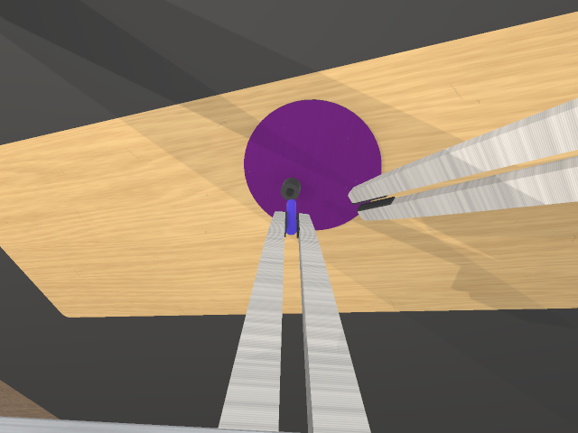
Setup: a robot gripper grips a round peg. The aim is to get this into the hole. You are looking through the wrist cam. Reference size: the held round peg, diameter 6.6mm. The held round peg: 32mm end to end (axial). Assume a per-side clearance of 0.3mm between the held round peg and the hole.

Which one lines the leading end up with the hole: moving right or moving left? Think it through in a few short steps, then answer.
Leading end at (291,203), hole at (289,192)
Gap along the axis ≈ 14.1 mm
Pushed straight in, it lands at (294,194)
Its miss has a component of 4.8 px right
Scale that way ≈ 1.32 px/mm
Offset = 4.8 / 1.32 = 3.6 mm
=> left
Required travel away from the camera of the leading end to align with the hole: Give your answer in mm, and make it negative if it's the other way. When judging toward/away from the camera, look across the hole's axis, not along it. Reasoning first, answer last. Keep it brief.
Leading end at (291,203), hole at (289,192)
Gap along the axis ≈ 14.1 mm
Pushed straight in, it lands at (294,194)
Its miss has a component of 0.8 px away from the camera
Scale that way ≈ 1.18 px/mm
Offset = 0.8 / 1.18 = 0.7 mm
=> -0.7
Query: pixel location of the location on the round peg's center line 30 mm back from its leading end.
(291,228)
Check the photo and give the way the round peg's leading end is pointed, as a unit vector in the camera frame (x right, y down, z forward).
[0.01, -0.56, 0.83]
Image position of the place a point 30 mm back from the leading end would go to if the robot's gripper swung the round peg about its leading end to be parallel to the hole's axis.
(284,226)
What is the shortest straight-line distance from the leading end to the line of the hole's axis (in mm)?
3.7 mm
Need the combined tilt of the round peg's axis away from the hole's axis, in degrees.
8°
